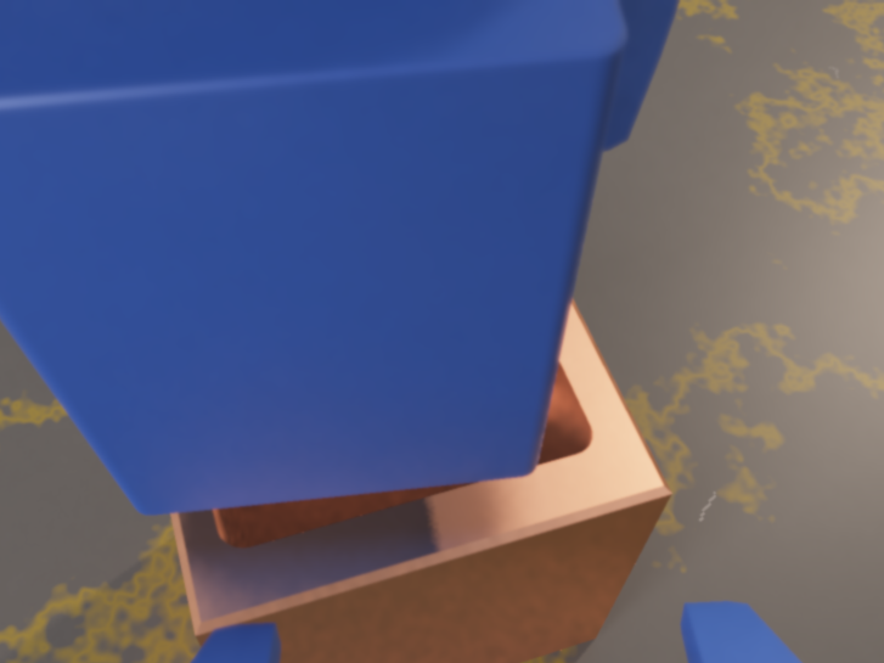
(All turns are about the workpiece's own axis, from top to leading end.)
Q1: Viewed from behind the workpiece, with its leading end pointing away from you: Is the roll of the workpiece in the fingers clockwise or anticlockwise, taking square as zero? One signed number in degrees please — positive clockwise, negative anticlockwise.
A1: 12

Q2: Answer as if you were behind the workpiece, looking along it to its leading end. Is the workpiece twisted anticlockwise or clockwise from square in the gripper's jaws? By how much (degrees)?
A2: 12° clockwise

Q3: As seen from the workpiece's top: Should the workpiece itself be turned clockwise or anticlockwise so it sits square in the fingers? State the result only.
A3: Anticlockwise
